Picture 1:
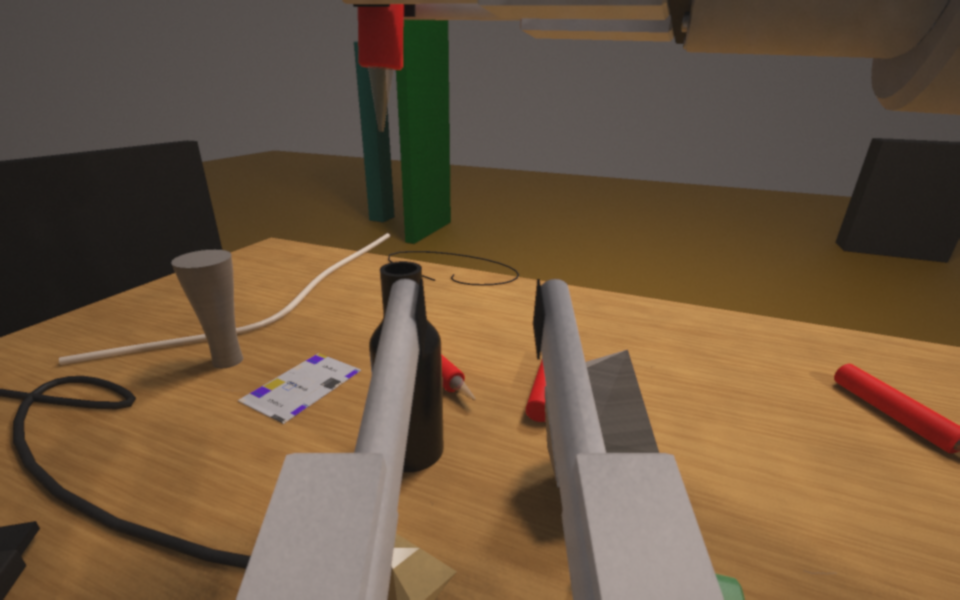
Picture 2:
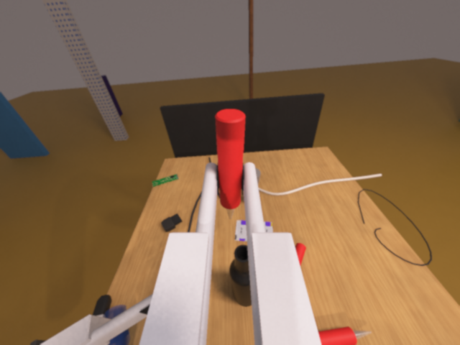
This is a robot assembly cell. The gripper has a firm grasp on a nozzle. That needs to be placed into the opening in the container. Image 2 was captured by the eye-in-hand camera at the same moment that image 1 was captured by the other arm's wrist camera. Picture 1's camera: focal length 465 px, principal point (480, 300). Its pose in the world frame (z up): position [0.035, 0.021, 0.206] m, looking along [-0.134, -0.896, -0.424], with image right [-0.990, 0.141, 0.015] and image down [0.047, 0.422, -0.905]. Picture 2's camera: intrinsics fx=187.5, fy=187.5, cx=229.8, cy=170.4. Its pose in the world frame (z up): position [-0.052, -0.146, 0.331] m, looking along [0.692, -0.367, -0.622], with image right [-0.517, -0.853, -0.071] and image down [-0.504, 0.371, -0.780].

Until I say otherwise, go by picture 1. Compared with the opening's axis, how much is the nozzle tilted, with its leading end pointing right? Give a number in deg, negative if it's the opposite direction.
-4

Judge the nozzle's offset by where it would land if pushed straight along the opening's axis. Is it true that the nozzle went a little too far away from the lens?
No

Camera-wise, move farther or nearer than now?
Farther

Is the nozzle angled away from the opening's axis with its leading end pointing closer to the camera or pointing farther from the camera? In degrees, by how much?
2° closer
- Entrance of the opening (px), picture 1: (400, 268)
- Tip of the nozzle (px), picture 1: (381, 131)
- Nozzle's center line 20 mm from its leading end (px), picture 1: (380, 80)
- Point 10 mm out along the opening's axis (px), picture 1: (399, 249)
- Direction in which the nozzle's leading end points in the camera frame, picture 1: [-0.08, 0.92, 0.38]
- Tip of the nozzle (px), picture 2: (230, 218)
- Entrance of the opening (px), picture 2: (243, 253)
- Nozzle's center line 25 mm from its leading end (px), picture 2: (230, 201)
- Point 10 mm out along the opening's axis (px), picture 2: (242, 248)
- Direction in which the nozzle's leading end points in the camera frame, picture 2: [0.00, 0.76, 0.65]
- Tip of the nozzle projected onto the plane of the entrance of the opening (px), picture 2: (234, 254)
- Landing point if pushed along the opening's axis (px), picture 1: (391, 275)

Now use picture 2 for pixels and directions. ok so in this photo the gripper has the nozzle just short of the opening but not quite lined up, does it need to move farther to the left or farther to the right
farther to the right

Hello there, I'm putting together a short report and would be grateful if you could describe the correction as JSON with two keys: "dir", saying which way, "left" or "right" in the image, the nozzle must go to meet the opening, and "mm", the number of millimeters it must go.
{"dir": "right", "mm": 10.4}
